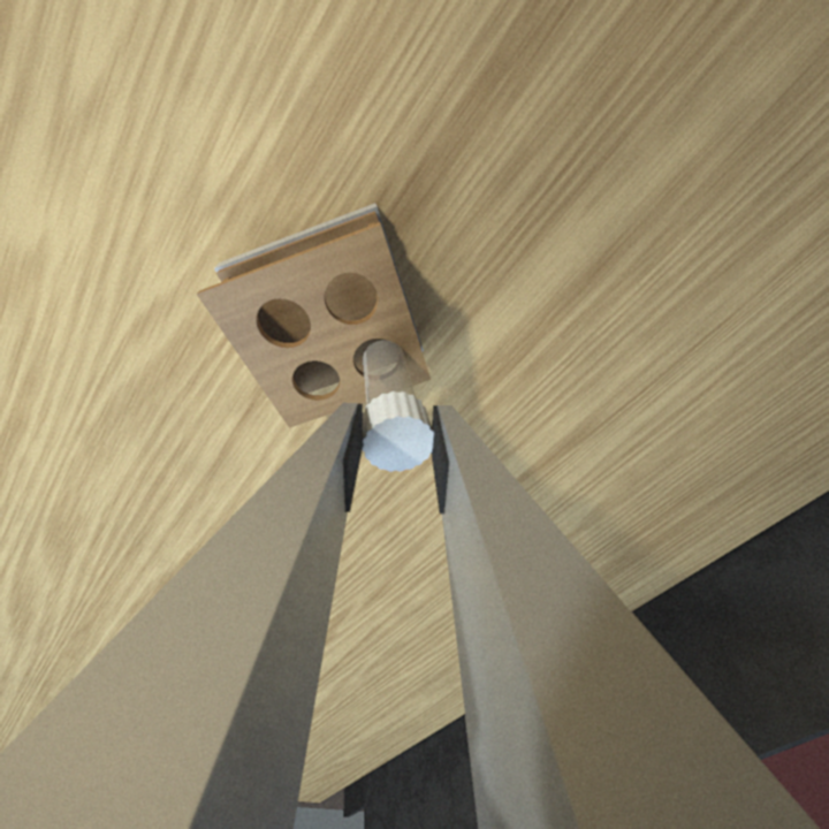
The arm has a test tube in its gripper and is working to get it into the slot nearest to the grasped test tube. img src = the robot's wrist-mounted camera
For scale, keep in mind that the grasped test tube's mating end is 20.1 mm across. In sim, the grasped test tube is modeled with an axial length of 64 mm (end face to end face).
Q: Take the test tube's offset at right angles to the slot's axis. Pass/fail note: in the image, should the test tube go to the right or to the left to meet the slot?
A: To the left
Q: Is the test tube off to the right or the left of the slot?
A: It's off to the right.
